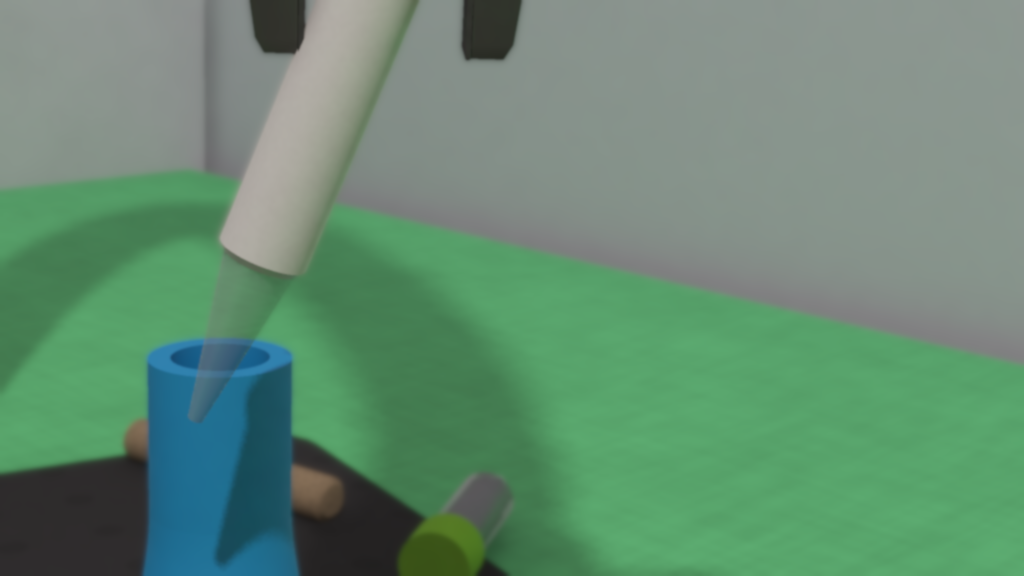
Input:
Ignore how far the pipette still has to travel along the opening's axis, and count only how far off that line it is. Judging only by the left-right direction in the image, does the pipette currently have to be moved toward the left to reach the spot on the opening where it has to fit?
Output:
No
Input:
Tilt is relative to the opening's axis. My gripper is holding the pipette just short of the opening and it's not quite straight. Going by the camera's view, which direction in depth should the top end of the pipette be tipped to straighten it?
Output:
Away from the camera
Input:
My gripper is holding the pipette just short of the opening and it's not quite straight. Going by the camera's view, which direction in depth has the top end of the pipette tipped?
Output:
Toward the camera
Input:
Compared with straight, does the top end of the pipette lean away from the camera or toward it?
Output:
toward
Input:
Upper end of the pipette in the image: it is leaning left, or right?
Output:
right
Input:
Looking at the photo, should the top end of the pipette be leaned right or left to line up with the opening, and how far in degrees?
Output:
Left, 21°
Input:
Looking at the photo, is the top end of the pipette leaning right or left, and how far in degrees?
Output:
Right, 21°
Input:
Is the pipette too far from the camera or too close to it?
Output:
Too close to the camera, by 27 mm.
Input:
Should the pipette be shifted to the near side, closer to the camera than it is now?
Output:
No
